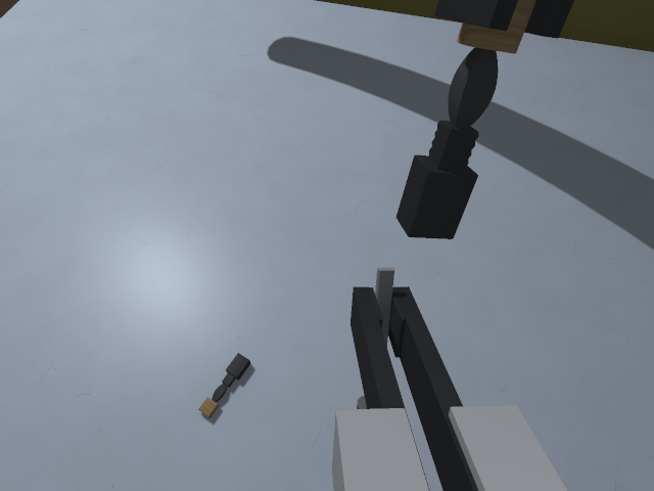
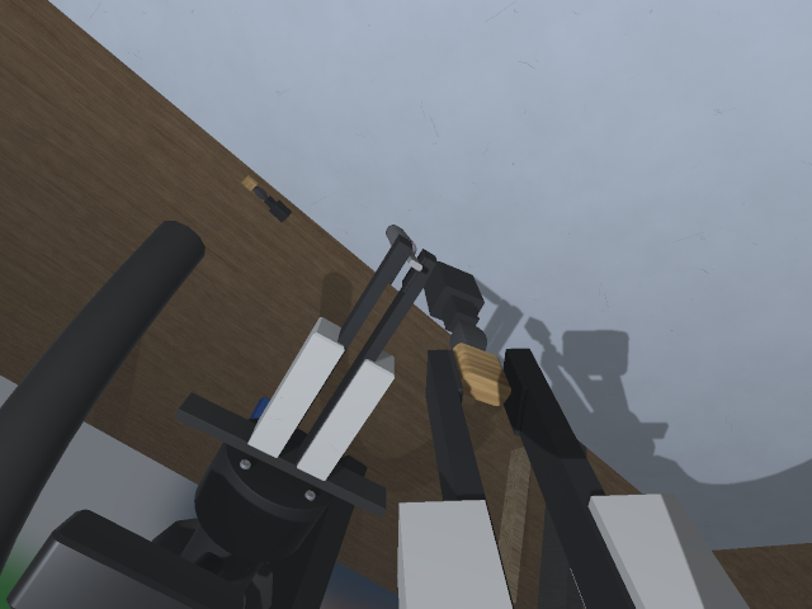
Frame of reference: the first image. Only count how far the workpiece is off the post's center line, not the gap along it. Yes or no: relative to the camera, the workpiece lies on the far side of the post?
Yes
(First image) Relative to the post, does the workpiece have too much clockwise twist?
No.
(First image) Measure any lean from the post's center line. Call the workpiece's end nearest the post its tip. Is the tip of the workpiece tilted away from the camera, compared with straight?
Yes
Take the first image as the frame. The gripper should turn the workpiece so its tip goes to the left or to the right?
So the tip goes to the right.
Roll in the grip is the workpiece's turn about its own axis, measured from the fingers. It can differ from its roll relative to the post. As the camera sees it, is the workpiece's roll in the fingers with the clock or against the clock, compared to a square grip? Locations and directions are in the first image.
with the clock
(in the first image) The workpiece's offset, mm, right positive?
10.5 mm
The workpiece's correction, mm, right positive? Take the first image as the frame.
-10.5 mm
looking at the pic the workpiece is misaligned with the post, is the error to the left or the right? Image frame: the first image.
to the right
